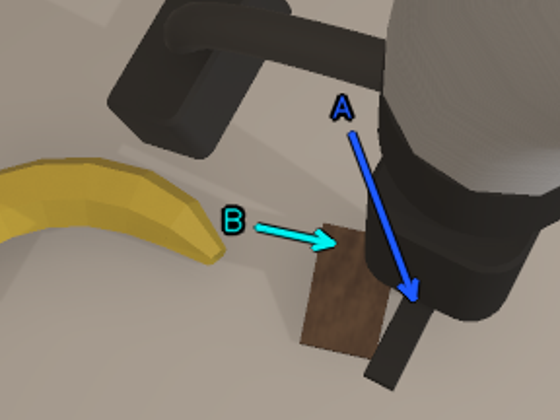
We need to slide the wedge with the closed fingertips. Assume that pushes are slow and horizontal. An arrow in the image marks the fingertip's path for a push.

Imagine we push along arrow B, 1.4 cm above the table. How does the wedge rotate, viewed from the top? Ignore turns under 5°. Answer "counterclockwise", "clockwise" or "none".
clockwise
